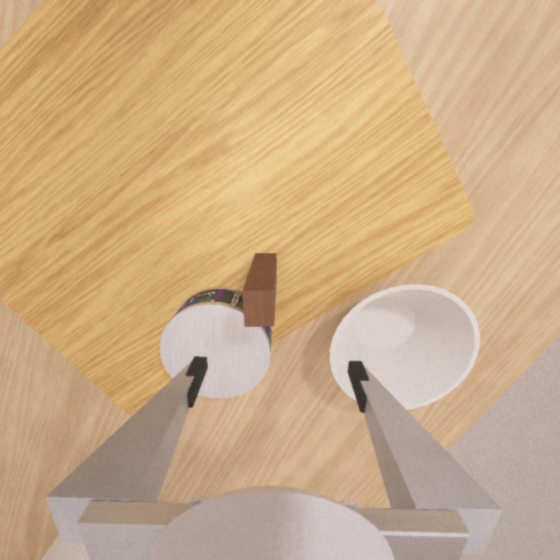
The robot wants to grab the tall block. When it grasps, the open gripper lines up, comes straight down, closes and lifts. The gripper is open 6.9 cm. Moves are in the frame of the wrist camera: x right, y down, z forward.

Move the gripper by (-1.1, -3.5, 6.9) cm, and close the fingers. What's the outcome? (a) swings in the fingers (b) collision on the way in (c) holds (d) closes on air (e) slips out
c

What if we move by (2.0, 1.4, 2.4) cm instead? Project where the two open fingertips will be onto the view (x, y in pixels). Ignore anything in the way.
(253, 374) and (372, 377)

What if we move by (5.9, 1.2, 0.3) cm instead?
(325, 384) and (462, 387)

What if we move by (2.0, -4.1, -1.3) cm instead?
(246, 278) and (399, 282)

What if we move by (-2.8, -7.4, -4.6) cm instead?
(90, 180) and (295, 185)

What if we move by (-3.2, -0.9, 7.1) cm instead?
(187, 322) and (281, 324)

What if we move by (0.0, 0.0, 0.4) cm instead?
(209, 360) and (345, 363)

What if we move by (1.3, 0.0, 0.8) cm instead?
(237, 357) and (369, 361)

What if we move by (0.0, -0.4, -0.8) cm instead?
(203, 359) and (351, 363)
